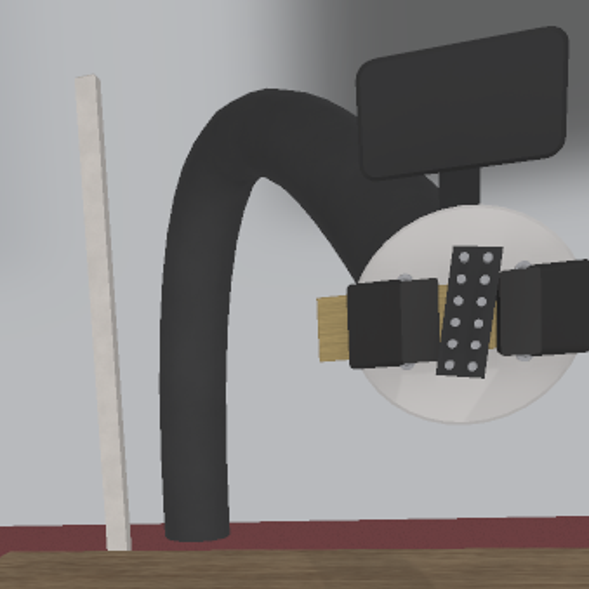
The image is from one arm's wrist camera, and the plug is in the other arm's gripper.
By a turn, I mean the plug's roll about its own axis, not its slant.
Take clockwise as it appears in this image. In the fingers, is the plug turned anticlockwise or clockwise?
clockwise
